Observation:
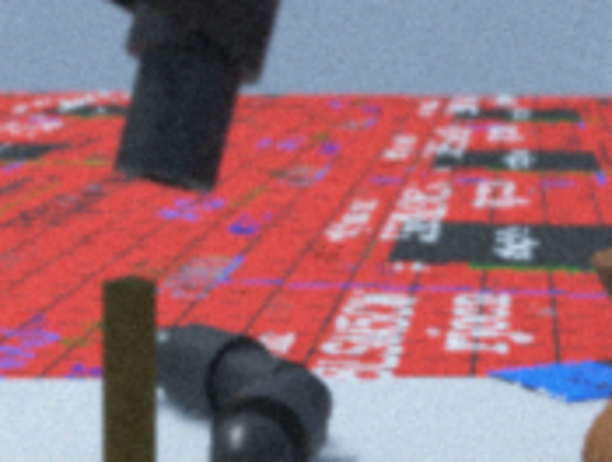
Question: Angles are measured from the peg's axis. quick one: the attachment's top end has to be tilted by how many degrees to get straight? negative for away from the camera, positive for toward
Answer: +15°
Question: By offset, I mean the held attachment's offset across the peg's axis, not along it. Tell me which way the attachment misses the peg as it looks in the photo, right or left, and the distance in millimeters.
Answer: Right, 4.3 millimeters
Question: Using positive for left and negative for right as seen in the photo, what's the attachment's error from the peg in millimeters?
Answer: -4.3 mm
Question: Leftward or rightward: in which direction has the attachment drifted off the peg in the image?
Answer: Rightward
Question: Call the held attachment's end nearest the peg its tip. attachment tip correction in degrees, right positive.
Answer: 14
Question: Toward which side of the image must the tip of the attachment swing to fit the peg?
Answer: Right
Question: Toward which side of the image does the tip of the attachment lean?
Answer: Left
